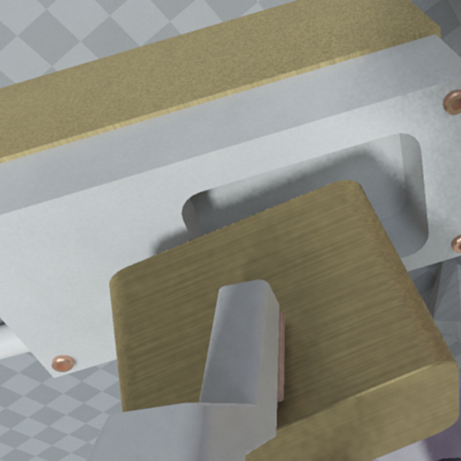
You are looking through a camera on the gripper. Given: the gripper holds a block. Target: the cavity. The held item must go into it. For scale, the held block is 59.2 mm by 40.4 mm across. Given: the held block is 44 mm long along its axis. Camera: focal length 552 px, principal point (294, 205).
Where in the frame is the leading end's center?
(256, 271)

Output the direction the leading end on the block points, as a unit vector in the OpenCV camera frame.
[-0.30, -0.72, 0.63]

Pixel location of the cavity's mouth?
(313, 226)

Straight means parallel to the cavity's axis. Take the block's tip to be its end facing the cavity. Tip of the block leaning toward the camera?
Yes

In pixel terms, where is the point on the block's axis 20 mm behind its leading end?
(279, 344)

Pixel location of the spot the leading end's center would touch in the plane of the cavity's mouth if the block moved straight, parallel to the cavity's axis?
(250, 239)

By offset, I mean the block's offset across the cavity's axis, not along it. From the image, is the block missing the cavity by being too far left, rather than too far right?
Yes

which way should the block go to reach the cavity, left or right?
right

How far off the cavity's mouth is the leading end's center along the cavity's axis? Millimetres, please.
11.9 mm

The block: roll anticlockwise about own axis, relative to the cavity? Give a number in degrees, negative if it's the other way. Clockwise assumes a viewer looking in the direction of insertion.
4

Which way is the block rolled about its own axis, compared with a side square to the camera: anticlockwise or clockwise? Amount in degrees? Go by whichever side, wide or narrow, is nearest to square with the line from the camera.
7° anticlockwise
